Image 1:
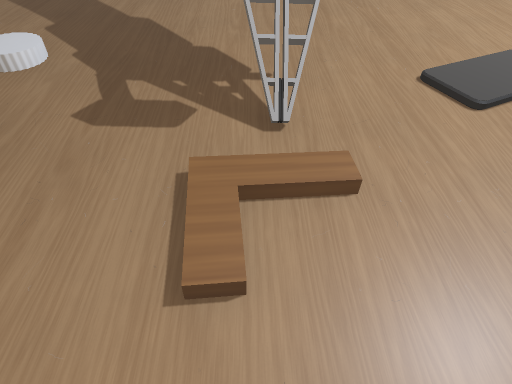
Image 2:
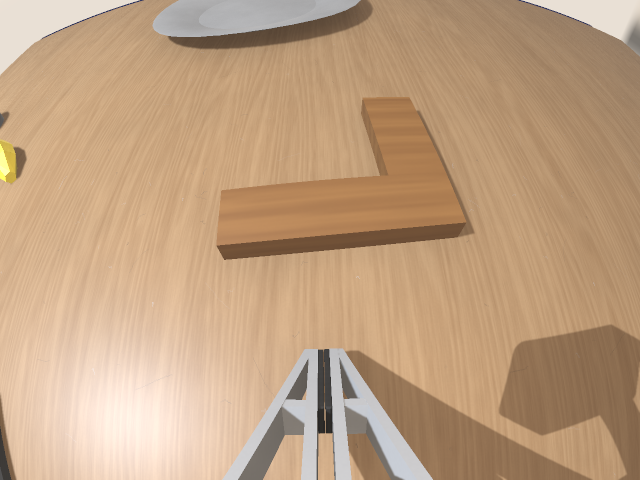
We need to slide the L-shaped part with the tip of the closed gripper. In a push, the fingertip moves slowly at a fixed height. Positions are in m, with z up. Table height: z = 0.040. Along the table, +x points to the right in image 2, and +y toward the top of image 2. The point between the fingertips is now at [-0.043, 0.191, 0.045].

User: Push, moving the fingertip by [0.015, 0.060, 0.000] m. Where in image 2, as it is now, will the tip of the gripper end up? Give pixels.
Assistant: [360, 214]

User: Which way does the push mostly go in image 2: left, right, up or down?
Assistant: up

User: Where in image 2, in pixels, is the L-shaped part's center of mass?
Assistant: [366, 180]

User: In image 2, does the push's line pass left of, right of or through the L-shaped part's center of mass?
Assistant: Through it

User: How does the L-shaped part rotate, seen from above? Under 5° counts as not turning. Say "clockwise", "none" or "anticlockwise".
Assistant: none

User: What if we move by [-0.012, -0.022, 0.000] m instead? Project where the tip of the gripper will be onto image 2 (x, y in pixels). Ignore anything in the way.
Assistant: [285, 425]
